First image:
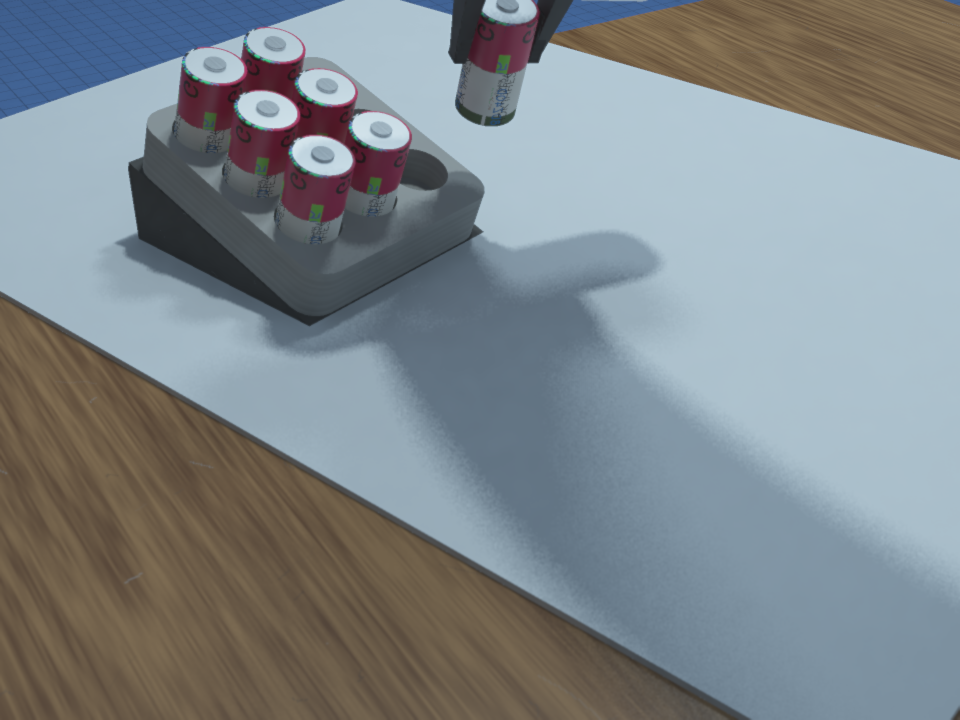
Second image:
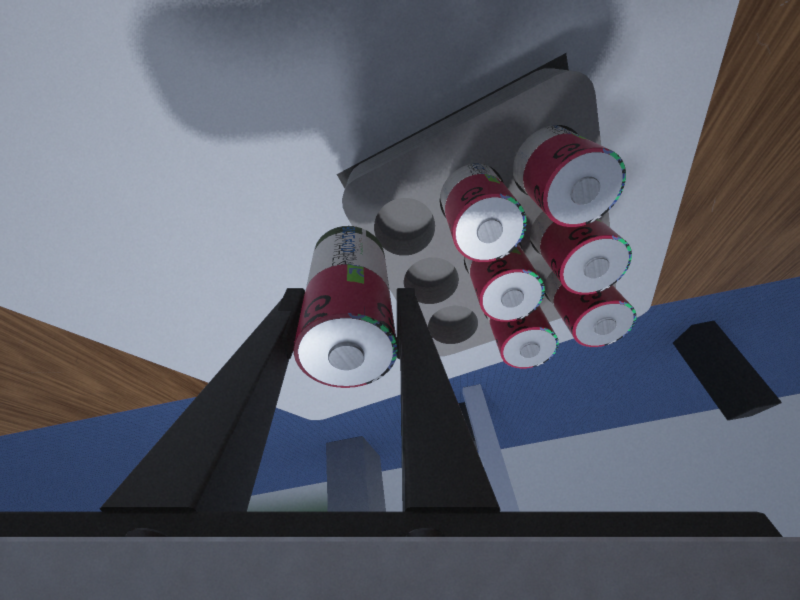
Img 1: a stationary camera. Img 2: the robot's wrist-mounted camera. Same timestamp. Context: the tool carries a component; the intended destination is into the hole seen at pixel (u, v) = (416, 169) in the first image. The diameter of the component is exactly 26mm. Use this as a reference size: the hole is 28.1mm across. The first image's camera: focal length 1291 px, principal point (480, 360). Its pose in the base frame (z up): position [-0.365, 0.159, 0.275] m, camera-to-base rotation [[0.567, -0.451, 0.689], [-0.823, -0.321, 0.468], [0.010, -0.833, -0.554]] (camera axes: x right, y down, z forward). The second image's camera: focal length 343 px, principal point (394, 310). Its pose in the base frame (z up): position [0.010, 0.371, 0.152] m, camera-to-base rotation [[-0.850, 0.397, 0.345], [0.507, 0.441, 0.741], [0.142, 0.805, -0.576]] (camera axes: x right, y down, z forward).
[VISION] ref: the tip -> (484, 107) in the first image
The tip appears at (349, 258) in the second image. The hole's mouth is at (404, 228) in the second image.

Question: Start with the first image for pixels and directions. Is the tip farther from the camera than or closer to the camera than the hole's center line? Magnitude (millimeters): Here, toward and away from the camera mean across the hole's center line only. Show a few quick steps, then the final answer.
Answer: The first image: tip at (484, 107), hole at (416, 169)
The second image: tip at (349, 258), hole at (404, 228)
Let g be the gap along the axis, d the offset away from the first image's camera, and s the offset to the right in the first image
s ≈ 20.2 mm
In the first image it looks 32.9 mm out along the axis: 0.8 g + 0.6 d - 0.01 s = 32.9
In the second image it looks -20.8 mm across the axis (right is positive): -0.57 d - 0.82 s = -20.8
Solving: g = 35.8 mm, d = 7.4 mm
Answer: Farther, 7.4 mm
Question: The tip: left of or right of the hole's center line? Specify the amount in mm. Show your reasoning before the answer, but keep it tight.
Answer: Tip at (484, 107), hole at (416, 169)
Gap along the axis ≈ 36.0 mm
Pushed straight in, it lands at (463, 173)
Its miss has a component of 46.1 px right
Scale that way ≈ 2.28 px/mm
Offset = 46.1 / 2.28 = 20.2 mm
Answer: Right, 20.2 mm
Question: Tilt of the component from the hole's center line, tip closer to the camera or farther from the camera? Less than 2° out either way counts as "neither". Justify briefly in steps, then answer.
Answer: Tip at (484, 107)
50 mm back along its center line: (507, 6)
If it were straight, that would be at (517, 5)
The difference has a component of 2.9 px closer to the camera
At about 1.29 px/mm, that's 2.9 / 1.29 = 2.2 mm
Its rear end leans asin(2.2 / 50) = 3° that way, so its tip points farther from the camera
Answer: Farther
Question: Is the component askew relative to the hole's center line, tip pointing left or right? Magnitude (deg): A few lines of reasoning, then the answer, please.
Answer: Tip at (484, 107)
50 mm back along its center line: (507, 6)
If it were straight, that would be at (517, 5)
The difference has a component of 9.7 px left
At about 2.54 px/mm, that's 9.7 / 2.54 = 3.8 mm
Its rear end leans asin(3.8 / 50) = 4° that way, so its tip points right
Answer: Right, 4°
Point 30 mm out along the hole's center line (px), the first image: (432, 114)
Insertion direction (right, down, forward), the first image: [-0.26, 0.67, 0.70]
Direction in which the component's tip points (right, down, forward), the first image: [-0.17, 0.66, 0.73]
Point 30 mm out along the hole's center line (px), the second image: (406, 260)
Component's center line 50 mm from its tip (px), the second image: (346, 354)
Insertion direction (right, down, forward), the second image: [0.00, -0.61, 0.80]
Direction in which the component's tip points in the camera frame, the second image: [-0.09, -0.60, 0.79]
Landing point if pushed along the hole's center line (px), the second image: (357, 220)
